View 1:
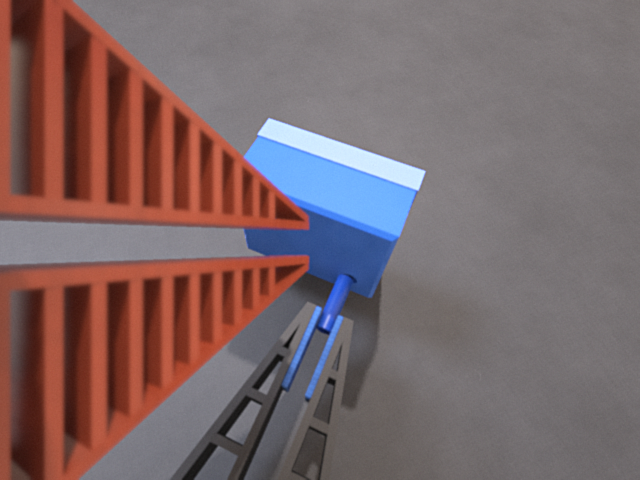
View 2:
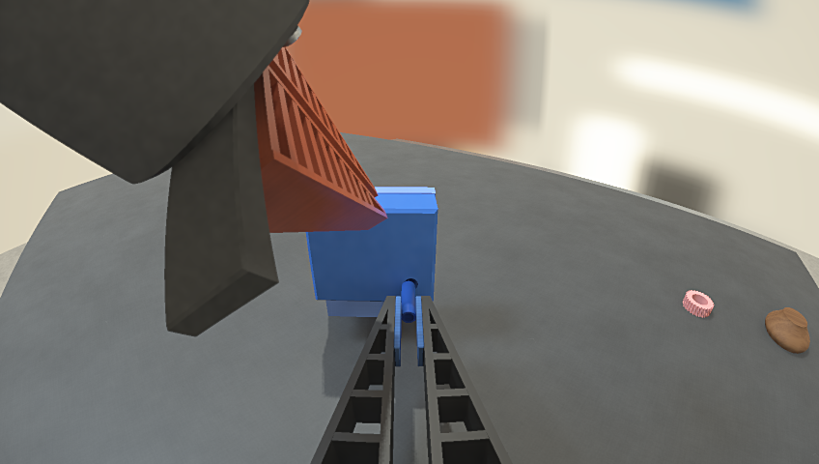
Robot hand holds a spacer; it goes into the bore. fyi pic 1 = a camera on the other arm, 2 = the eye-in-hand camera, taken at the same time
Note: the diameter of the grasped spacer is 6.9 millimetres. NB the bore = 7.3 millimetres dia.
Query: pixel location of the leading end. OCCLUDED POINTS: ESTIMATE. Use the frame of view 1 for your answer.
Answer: (345, 279)

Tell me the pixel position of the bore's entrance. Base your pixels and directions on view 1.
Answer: (349, 278)

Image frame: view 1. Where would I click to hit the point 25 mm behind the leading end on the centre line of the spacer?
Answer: (323, 330)

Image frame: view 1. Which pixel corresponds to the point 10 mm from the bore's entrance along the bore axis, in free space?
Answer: (340, 298)

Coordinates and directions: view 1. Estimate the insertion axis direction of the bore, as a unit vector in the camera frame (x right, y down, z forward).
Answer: [0.40, -0.78, 0.48]

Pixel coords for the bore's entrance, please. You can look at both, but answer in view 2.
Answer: (410, 284)

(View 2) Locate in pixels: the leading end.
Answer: (408, 286)

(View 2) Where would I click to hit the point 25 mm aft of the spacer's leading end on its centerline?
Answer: (408, 317)

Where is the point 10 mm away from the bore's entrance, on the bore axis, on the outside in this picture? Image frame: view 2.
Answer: (411, 295)

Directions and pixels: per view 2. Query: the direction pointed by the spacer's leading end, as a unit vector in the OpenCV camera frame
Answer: [-0.03, -0.42, 0.91]

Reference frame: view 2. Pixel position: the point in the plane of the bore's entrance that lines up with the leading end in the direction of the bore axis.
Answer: (408, 286)

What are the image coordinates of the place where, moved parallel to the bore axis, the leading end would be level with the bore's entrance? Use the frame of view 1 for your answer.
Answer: (345, 278)
